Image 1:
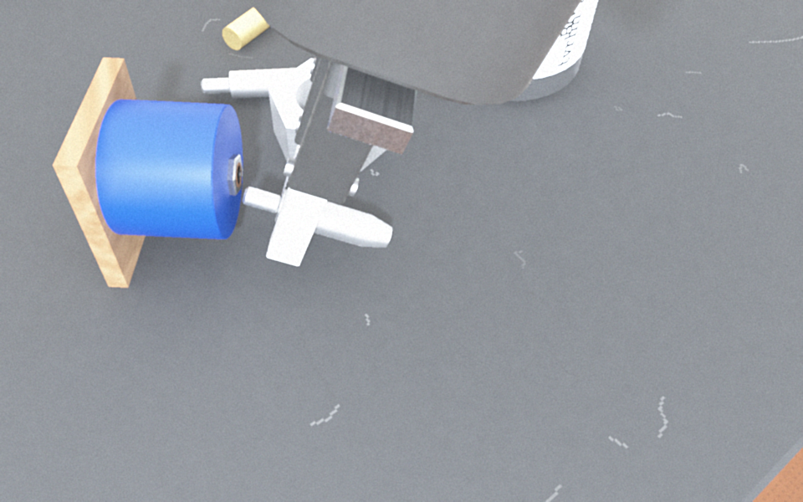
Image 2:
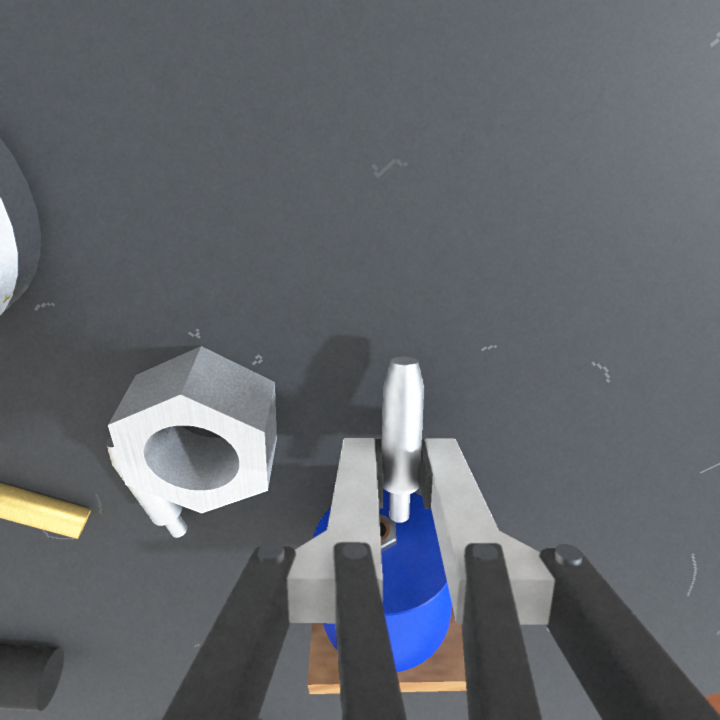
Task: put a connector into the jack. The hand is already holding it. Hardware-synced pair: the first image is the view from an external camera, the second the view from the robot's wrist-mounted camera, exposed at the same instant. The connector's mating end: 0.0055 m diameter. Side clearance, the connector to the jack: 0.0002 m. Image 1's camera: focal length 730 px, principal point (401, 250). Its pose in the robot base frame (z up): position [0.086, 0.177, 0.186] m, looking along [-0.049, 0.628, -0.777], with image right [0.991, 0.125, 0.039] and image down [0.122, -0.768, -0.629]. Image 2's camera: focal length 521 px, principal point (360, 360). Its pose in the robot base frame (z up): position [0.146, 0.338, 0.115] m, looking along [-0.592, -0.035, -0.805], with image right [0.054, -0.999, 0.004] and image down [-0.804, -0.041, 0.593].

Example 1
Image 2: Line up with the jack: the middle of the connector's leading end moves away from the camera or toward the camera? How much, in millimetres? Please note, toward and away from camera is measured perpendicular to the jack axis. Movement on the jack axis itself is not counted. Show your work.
Image 2: tip at (399, 518), jack at (375, 529)
Image 1: tip at (244, 194), jack at (238, 174)
Let g be the gap along the axis, d the offset away from image 2's camera, and s the offset to the right in image 2
s ≈ 6.5 mm
In image 2 it looks 2.7 mm out along the axis: 0.58 g + 0.81 d - 0.03 s = 2.7
In image 1 it looks 1.7 mm out along the axis: 0.98 g + 0.15 d - 0.15 s = 1.7
Solving: g = 2.5 mm, d = 1.8 mm
=> 1.8 mm toward
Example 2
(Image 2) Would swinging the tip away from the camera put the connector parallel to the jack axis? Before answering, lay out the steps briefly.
If it were straight, the connector would be seen about 37° from end-on
It's seen about 55° from end-on
Its back end leans 55 - 37 = 18° away from the camera, so its tip points toward the camera
=> Yes
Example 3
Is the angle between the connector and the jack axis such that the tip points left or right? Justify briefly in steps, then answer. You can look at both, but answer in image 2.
Tip at (399, 518)
30 mm back along its center line: (402, 419)
If it were straight, that would be at (399, 440)
The difference has a component of 4.6 px right
At about 4.03 px/mm, that's 4.6 / 4.03 = 1.1 mm
Its back end leans asin(1.1 / 30) = 2° that way, so its tip points left
=> Left
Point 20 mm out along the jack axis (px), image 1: (304, 178)
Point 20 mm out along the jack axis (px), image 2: (373, 481)
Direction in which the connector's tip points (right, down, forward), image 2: [-0.01, 0.95, 0.32]
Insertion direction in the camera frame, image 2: [0.04, 0.80, 0.59]
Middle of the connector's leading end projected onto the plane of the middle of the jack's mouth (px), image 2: (399, 523)
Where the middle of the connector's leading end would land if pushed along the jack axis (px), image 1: (235, 194)
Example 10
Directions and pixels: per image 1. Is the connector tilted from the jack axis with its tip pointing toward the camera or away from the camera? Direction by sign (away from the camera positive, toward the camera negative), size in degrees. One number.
-11
